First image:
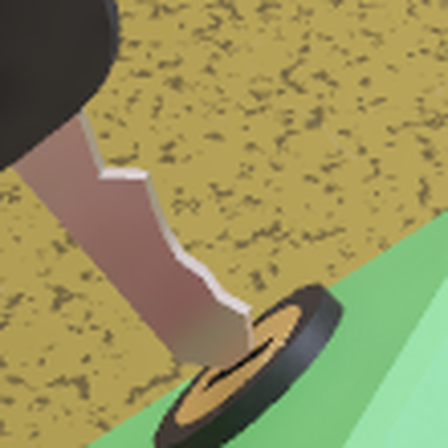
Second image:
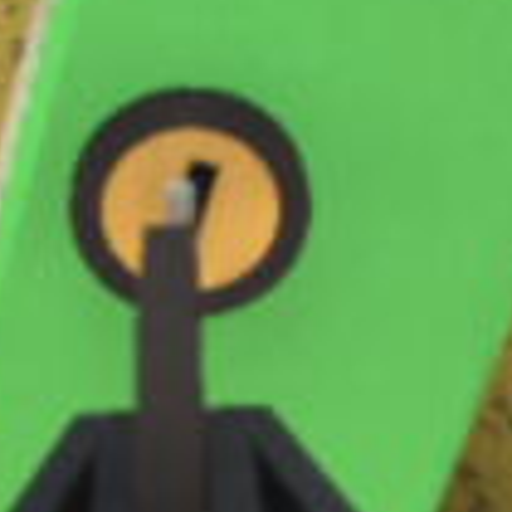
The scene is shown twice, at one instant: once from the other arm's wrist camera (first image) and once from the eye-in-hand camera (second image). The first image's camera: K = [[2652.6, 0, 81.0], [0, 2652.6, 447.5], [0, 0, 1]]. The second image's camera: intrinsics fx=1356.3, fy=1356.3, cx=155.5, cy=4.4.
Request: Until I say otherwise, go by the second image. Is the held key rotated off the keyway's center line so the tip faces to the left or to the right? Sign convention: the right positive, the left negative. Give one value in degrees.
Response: 1
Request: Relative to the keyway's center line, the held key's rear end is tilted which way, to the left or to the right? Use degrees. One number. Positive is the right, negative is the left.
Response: -1
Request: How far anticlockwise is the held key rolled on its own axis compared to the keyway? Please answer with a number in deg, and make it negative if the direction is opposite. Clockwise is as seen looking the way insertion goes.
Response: 18
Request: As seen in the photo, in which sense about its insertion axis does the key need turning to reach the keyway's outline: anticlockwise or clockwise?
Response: clockwise
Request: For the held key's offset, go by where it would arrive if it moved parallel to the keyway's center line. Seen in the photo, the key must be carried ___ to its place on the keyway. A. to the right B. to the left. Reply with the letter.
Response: A
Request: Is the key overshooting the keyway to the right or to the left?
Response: left
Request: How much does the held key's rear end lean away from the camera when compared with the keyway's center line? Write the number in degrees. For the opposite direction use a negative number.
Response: -3
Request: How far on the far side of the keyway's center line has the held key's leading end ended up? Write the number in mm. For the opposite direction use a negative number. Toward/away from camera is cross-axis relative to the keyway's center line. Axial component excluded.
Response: -0.4
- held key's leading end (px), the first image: x=240, y=357
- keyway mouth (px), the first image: x=237, y=365
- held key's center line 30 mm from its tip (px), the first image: x=20, y=96
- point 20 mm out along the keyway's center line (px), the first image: x=81, y=202
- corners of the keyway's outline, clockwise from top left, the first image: x=211, y=377, x=277, y=334, x=265, y=352, x=199, y=395
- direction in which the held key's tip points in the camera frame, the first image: [0.65, 0.74, 0.19]
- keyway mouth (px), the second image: x=190, y=211
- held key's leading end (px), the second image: x=181, y=208
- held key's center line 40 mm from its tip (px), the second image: x=176, y=486
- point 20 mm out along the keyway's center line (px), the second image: x=197, y=335
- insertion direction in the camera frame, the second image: [0.00, -0.29, 0.96]
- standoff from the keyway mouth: 0.2 mm
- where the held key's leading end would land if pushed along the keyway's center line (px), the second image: x=181, y=206
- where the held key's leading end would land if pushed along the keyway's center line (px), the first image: x=242, y=359
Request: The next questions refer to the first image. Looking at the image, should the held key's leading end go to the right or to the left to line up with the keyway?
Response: left
